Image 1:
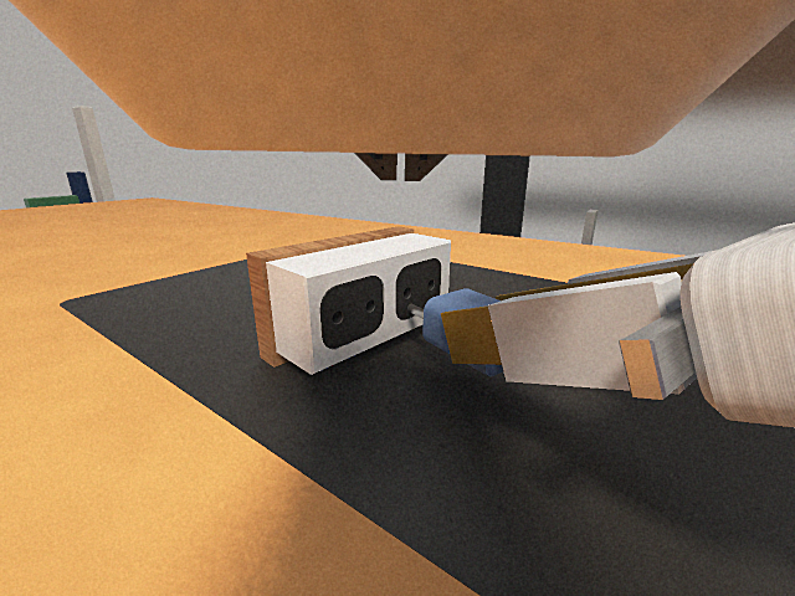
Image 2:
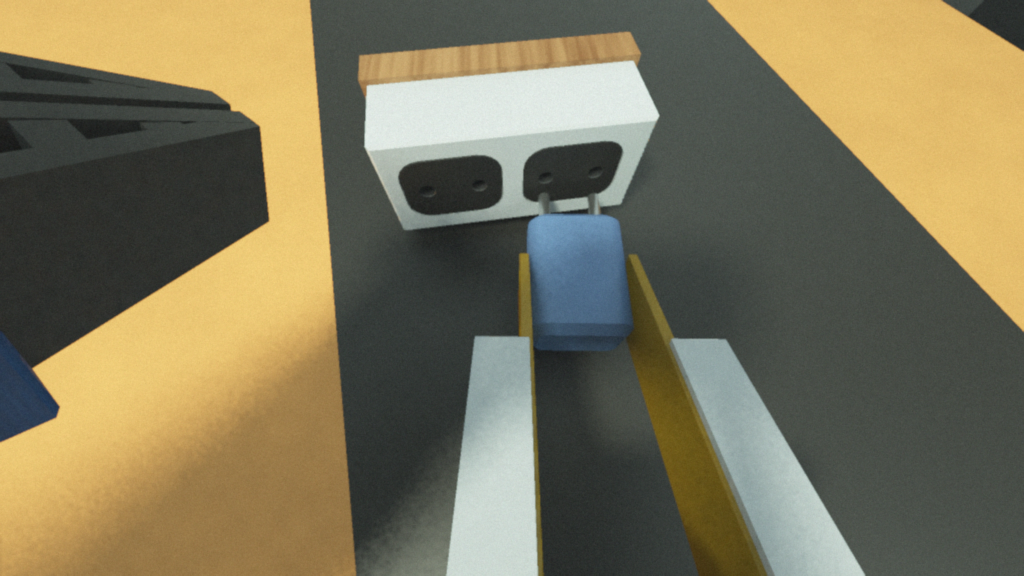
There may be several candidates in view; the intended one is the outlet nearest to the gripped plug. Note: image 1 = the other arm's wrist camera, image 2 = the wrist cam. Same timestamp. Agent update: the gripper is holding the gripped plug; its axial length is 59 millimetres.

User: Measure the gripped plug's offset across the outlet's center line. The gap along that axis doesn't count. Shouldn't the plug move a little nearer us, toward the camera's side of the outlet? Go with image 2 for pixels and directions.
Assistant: Yes
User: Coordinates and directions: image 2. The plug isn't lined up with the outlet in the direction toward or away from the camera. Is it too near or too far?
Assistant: Too far
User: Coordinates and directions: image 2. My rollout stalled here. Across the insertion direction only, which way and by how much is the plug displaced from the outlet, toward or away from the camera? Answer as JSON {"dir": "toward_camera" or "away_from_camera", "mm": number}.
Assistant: {"dir": "away_from_camera", "mm": 6.2}
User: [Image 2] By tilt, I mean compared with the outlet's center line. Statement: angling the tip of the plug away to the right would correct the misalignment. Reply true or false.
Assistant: false
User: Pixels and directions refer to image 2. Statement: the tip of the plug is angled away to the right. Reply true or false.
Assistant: true
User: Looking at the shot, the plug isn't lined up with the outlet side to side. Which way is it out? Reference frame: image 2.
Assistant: Left
